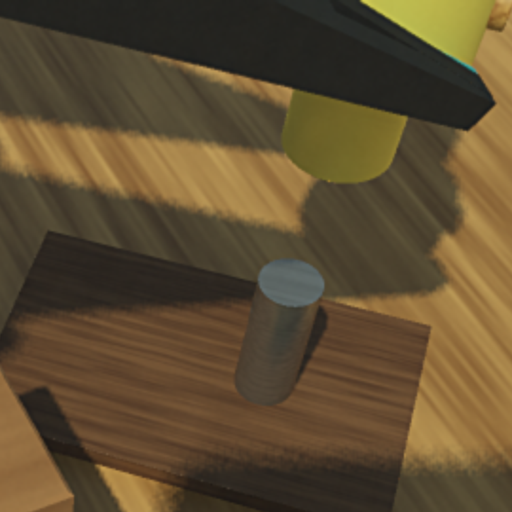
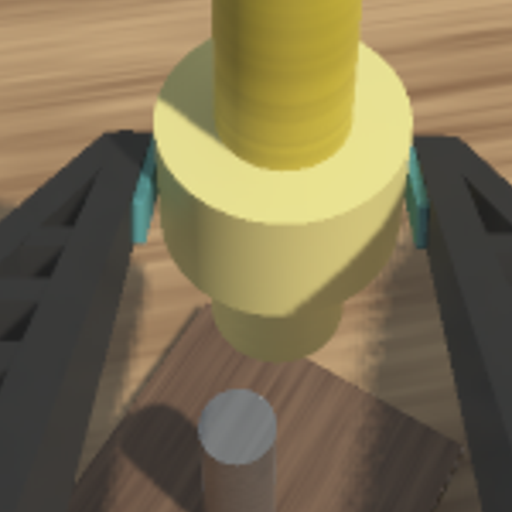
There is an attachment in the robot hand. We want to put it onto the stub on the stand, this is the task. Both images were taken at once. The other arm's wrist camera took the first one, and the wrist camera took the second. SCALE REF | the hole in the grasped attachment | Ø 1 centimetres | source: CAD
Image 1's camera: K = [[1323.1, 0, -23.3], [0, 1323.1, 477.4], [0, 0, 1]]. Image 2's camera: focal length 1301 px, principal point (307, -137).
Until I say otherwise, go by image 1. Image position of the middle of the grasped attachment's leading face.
(336, 146)

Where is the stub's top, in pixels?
(291, 282)

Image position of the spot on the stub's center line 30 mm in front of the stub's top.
(337, 113)

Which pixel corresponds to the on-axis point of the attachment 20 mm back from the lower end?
(380, 4)

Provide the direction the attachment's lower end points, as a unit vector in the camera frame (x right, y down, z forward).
[-0.01, 0.57, 0.82]

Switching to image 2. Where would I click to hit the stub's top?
(237, 426)

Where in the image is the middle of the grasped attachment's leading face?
(277, 303)

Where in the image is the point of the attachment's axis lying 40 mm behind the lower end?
(286, 35)

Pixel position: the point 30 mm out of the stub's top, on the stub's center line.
(234, 285)

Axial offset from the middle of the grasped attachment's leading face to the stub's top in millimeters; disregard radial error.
29 mm

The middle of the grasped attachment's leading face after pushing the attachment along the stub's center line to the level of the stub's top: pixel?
(275, 438)

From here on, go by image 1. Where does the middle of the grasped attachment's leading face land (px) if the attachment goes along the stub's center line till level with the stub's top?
(291, 307)

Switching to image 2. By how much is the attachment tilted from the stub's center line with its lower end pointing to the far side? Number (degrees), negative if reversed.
-1

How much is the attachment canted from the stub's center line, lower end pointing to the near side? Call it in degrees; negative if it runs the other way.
1

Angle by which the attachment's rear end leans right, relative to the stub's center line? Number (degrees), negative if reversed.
0

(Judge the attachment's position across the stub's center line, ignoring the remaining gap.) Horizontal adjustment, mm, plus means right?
-4 mm

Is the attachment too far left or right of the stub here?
right

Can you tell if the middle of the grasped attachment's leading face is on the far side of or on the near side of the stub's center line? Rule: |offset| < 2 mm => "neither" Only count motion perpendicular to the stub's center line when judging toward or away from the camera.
neither

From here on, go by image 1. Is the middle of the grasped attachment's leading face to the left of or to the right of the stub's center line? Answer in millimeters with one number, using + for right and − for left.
1
